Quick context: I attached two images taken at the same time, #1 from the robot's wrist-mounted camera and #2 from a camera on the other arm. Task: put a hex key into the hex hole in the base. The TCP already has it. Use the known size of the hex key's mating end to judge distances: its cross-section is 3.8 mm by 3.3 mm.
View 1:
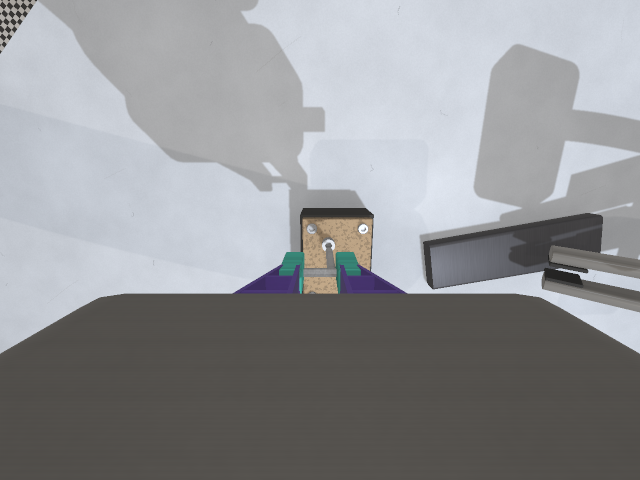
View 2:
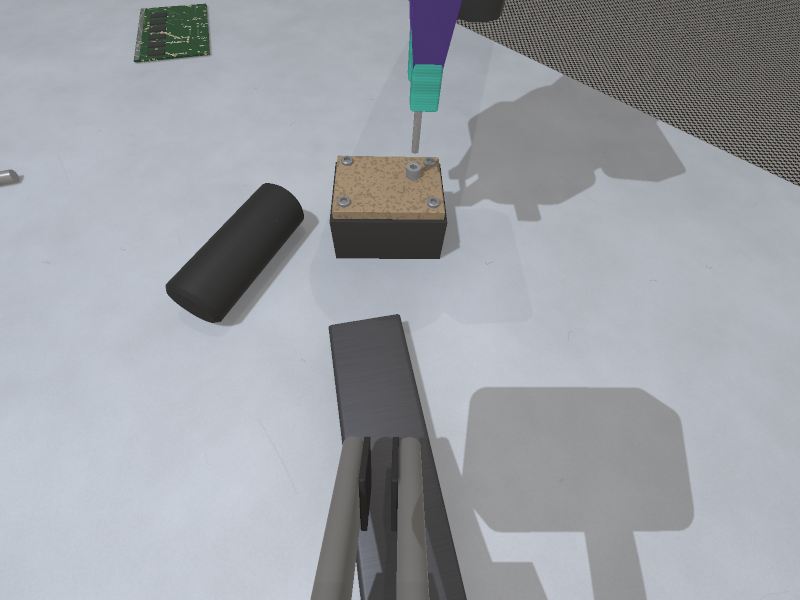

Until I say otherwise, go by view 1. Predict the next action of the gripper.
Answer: It's lined up and straight, so guide it straight in.
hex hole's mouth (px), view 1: (328, 245)
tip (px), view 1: (329, 250)
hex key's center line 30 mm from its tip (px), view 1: (331, 269)
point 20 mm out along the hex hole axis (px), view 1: (329, 256)
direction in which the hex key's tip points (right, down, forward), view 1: [0.00, -0.25, 0.97]
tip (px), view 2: (414, 151)
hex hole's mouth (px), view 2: (413, 166)
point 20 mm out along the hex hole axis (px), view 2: (416, 129)
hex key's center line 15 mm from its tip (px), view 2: (417, 122)
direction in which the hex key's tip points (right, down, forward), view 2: [-0.04, 0.52, 0.86]
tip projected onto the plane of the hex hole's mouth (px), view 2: (413, 166)
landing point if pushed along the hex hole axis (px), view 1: (328, 245)
